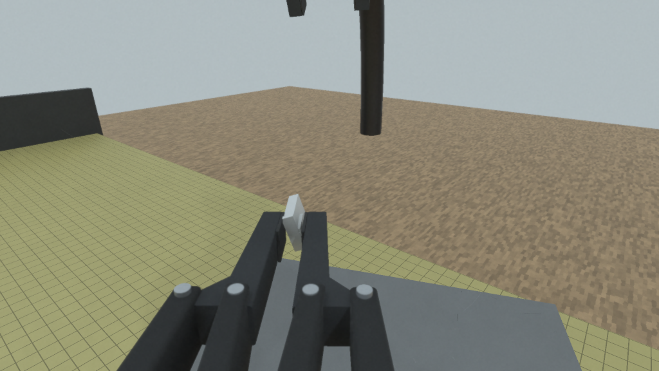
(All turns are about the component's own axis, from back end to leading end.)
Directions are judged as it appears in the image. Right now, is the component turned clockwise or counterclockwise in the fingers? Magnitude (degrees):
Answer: counterclockwise, 17°

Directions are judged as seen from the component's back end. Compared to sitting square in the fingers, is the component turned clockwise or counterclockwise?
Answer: counterclockwise
